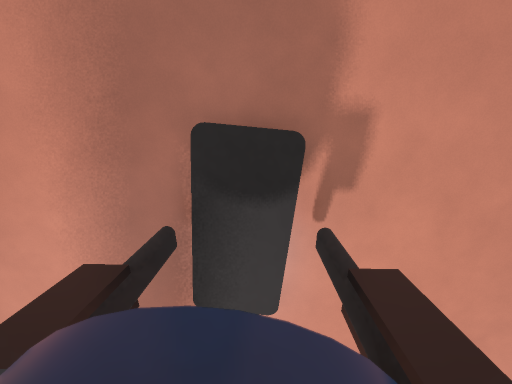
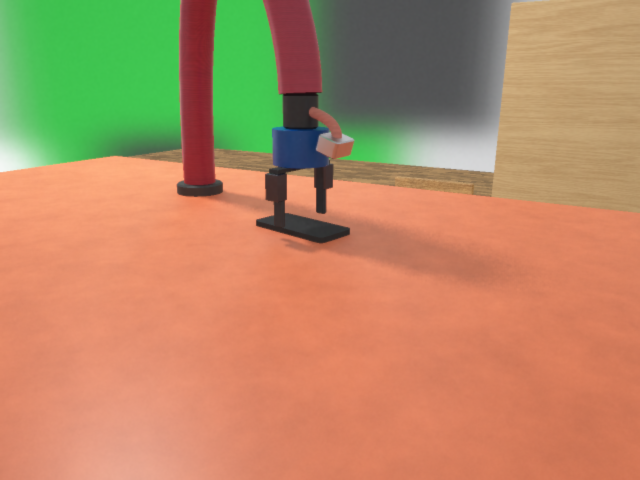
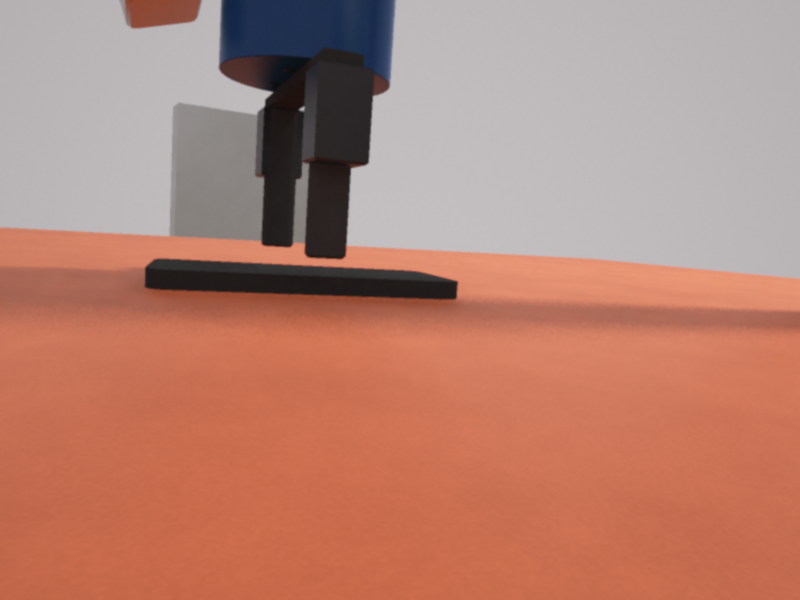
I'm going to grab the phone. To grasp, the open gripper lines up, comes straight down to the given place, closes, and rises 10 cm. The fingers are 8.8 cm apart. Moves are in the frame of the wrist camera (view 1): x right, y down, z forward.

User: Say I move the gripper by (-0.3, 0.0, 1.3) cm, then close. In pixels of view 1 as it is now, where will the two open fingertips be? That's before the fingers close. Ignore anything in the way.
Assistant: (181, 232) and (305, 233)

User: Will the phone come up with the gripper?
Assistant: Yes

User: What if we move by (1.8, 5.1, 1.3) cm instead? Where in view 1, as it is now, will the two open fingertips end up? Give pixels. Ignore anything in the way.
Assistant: (210, 304) and (335, 307)
